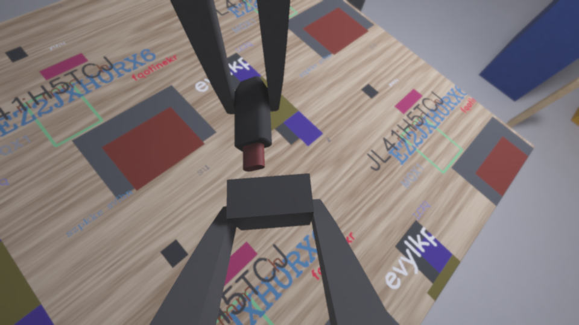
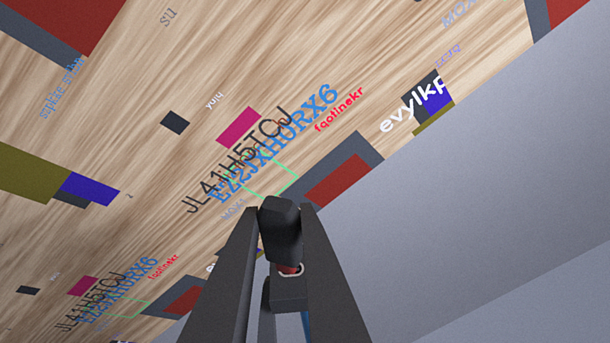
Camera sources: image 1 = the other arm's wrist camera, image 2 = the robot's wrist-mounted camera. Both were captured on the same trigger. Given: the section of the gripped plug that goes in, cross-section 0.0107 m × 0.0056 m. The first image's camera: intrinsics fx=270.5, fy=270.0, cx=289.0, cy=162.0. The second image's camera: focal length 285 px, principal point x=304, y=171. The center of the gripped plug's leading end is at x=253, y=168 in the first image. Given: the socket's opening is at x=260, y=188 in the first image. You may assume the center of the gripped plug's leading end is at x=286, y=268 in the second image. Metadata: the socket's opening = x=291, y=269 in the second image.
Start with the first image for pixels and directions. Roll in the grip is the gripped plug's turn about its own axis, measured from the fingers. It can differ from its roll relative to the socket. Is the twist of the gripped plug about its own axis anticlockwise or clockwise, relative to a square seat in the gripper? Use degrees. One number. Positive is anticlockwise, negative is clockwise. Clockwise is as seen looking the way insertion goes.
-22
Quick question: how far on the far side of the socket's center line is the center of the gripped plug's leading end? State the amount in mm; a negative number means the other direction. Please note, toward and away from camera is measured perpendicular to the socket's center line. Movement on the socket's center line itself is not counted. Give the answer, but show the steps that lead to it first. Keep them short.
The first image: tip at x=253, y=168, socket at x=260, y=188
The second image: tip at x=286, y=268, socket at x=291, y=269
Let g be the gap along the axis, d the offset away from the first image's camera, and s the offset to the right in the first image
s ≈ -2.6 mm
In the first image it looks 9.1 mm out along the axis: 0.95 g - 0.3 d = 9.1
In the second image it looks 0.8 mm out along the axis: 0.49 g + 0.87 d + 0.04 s = 0.8
Solving: g = 8.4 mm, d = -3.7 mm
Answer: -3.7
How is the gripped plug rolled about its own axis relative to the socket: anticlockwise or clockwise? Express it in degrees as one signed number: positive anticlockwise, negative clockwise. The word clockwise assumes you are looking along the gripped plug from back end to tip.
-22
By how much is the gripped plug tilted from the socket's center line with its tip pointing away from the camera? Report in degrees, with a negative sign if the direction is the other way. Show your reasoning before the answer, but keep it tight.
Tip at x=253, y=168
30 mm back along its center line: x=252, y=112
If it were straight, that would be at x=252, y=112
The difference has a component of 0.2 px nearer to the camera
At about 1.11 px/mm, that's 0.2 / 1.11 = 0.2 mm
Its back end leans asin(0.2 / 30) = 0° that way
Answer: 0
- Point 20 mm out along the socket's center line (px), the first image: x=258, y=149
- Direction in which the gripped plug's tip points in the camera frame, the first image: [0.07, 0.92, -0.38]
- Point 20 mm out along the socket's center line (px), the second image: x=288, y=247
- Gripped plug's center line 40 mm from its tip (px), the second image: x=279, y=217
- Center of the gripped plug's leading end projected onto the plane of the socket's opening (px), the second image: x=287, y=276
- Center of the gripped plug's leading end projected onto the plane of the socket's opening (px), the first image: x=254, y=186
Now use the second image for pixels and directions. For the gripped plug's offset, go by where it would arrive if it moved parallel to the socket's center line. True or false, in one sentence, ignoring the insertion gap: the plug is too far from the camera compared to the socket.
False, it is not too far from the camera.
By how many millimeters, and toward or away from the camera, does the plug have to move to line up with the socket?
3.8 mm away from the camera.
